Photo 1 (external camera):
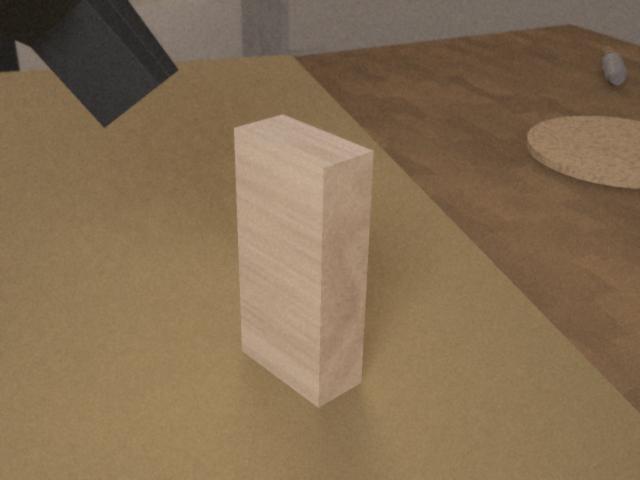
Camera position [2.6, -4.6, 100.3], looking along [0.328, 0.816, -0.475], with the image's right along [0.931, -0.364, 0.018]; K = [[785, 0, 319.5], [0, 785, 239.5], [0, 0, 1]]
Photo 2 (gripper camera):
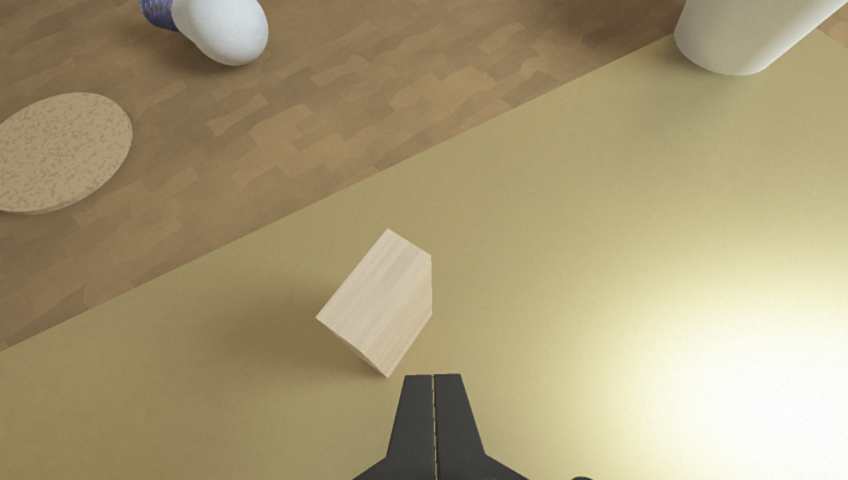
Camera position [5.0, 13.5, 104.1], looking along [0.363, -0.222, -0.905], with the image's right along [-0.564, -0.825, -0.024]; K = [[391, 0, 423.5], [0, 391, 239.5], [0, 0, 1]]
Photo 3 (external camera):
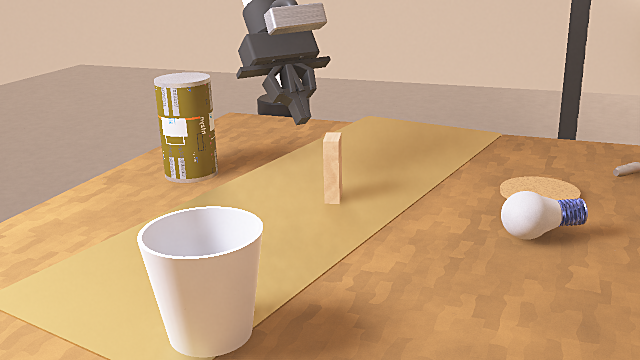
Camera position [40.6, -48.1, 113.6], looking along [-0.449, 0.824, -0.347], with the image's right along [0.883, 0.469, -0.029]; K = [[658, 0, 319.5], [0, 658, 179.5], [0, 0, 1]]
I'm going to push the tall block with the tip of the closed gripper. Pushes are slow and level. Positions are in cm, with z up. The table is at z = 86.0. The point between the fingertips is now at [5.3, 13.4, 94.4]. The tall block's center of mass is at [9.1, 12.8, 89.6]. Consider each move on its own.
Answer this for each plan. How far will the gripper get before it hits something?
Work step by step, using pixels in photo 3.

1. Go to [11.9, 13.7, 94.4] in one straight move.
Path of the gripper's tip: [303, 120] to [359, 126]
Height above the table: 8.4 cm to 8.4 cm
Nothing is in the way.
Answer: All the way

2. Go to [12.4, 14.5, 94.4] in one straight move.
Path of the gripper's tip: [303, 120] to [367, 124]
Height above the table: 8.4 cm to 8.4 cm
Nothing is in the way.
Answer: All the way

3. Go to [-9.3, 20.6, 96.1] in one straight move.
Path of the gripper's tip: [303, 120] to [232, 83]
Height above the table: 8.4 cm to 10.1 cm
Nothing is in the way.
Answer: All the way
